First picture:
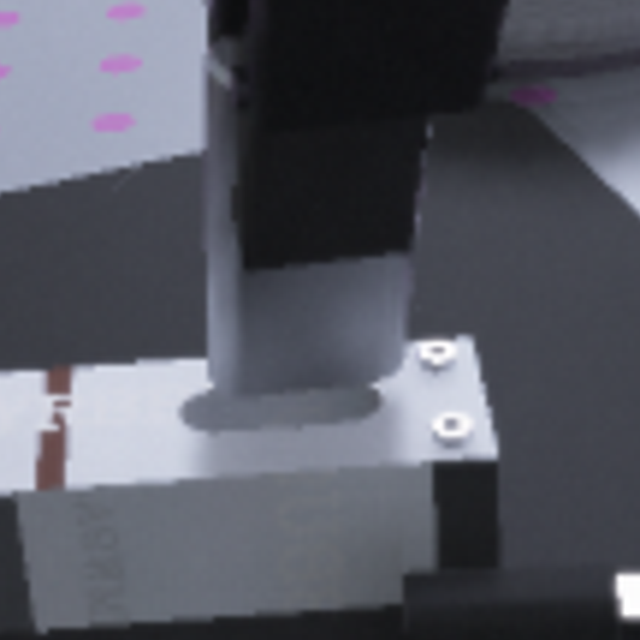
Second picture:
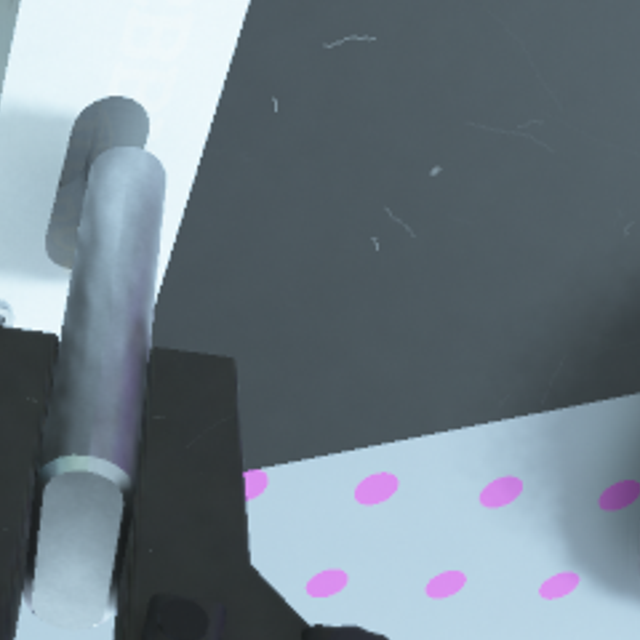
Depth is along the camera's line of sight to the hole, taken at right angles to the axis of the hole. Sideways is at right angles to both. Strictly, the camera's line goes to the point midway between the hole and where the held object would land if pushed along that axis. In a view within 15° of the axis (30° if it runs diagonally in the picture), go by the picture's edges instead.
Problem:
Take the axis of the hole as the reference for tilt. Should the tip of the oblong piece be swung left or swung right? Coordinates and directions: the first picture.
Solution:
It should be swung right.

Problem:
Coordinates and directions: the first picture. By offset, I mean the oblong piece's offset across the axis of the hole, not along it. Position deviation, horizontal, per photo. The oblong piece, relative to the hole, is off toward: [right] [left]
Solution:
Right

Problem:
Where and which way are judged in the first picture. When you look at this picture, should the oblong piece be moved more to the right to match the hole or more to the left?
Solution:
left

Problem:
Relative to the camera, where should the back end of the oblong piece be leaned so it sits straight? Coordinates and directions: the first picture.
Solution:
Away from the camera

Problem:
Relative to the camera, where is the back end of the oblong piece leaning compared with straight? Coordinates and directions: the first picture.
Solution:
Toward the camera

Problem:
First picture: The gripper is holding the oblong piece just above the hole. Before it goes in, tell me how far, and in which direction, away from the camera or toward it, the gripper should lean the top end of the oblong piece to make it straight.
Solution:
18 degrees, away from the camera

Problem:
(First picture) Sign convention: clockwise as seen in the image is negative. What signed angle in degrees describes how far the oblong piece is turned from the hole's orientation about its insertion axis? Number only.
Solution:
7

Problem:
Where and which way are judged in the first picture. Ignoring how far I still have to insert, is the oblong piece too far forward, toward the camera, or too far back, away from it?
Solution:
It's too far back.
